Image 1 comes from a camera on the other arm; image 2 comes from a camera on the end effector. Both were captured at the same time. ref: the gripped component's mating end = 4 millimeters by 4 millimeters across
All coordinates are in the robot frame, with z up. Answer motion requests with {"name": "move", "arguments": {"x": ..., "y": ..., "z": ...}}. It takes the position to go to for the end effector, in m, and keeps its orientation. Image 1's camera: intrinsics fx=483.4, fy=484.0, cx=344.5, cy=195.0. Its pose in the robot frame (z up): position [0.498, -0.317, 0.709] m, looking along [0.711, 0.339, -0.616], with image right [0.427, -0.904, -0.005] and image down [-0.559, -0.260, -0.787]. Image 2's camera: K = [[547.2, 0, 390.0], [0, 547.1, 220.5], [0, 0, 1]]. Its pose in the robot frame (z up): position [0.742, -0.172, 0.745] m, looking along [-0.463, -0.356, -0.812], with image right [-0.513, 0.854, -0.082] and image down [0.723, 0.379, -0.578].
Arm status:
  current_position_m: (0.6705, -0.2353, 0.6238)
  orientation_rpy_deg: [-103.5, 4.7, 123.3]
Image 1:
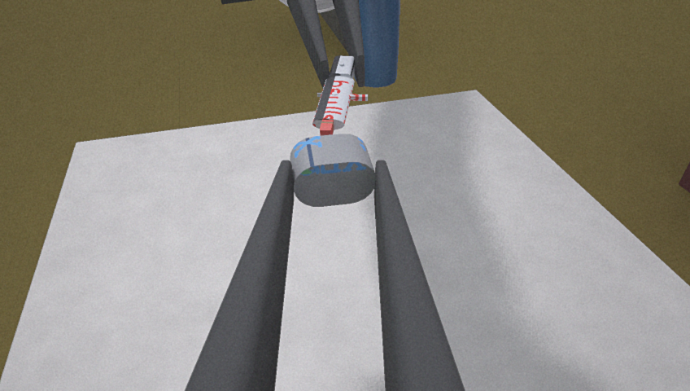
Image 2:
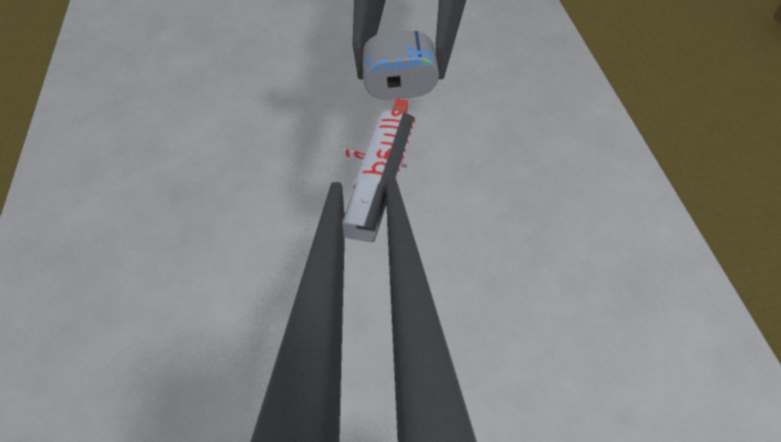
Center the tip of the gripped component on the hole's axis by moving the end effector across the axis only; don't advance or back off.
{"name": "move", "arguments": {"x": 0.6716, "y": -0.2369, "z": 0.6235}}

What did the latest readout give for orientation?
[-103.5, 4.7, 123.3]
